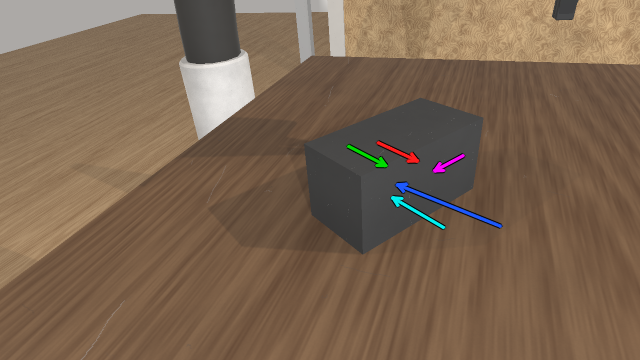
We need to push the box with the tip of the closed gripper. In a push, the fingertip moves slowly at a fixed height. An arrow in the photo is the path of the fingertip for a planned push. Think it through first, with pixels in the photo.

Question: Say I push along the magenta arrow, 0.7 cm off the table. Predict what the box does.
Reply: Center of mass: (394, 167)
Path: (463, 155) to (434, 170)
The line of the push goes through the center of mass.
That leaves almost no lever to turn it.
Answer: It slides along with almost no turn.
